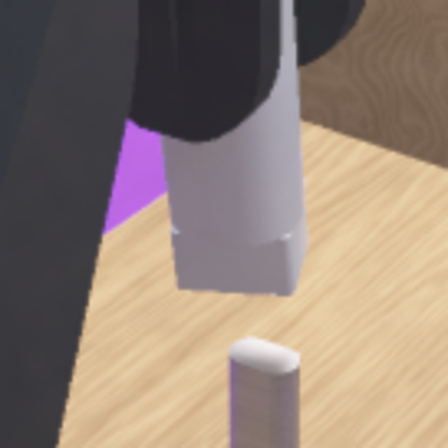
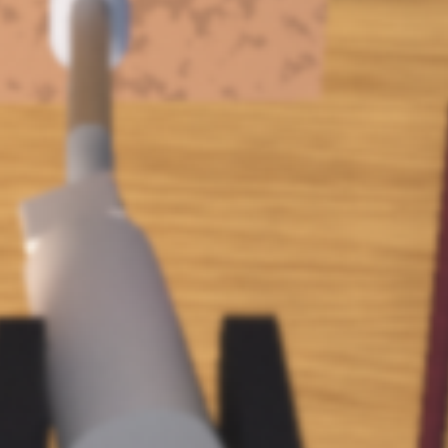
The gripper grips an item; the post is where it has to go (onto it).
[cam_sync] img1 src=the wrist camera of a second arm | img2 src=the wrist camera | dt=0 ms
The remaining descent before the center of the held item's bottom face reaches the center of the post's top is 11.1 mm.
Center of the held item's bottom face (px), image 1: (243,266)
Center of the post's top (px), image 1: (264,355)
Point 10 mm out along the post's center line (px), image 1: (264,283)
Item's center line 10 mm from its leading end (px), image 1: (237,198)
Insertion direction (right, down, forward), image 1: [-0.05, 0.92, 0.39]
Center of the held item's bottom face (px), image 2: (85,240)
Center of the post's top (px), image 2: (89,162)
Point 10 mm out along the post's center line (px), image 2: (89,208)
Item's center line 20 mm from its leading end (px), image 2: (113,347)
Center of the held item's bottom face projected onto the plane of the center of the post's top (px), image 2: (86,188)
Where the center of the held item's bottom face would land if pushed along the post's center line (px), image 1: (244,346)

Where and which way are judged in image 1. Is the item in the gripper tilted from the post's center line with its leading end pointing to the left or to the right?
Right

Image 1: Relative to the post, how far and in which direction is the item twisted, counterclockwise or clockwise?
It's twisted 19° counterclockwise.

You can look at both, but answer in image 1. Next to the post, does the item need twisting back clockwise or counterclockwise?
clockwise

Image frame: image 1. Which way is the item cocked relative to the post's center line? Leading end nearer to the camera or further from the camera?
Further

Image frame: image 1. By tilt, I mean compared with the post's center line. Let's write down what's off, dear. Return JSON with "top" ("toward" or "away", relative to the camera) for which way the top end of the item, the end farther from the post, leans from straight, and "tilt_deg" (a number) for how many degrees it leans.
{"top": "toward", "tilt_deg": 6}

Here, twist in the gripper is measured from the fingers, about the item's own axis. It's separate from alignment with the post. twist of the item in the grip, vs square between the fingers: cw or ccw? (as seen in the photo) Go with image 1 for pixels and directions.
ccw

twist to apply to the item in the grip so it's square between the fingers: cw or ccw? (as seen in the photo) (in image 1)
cw

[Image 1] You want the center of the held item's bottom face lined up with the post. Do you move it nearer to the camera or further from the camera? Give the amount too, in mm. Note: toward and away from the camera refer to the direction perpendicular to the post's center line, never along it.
Nearer, 2.0 mm

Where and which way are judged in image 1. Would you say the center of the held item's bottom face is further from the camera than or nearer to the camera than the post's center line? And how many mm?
Further, 2.0 mm

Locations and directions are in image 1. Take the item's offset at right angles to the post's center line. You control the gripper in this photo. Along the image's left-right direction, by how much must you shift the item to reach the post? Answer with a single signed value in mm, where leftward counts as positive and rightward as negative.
-2.4 mm

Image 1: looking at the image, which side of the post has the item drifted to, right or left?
left

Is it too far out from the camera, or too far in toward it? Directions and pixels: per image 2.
Too far out from the camera, 3.1 mm.

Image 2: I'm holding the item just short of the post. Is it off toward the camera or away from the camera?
It's off away from the camera.

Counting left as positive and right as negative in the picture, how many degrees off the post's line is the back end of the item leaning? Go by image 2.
-7°

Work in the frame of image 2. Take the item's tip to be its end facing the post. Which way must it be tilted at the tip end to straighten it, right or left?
right
